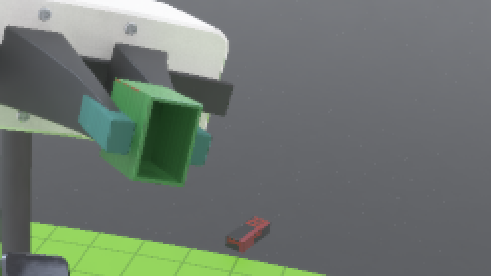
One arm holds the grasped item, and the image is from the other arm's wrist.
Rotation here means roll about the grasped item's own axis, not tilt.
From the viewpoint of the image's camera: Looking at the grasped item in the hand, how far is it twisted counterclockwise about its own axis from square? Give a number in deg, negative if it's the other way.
0
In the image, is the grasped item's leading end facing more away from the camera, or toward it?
toward
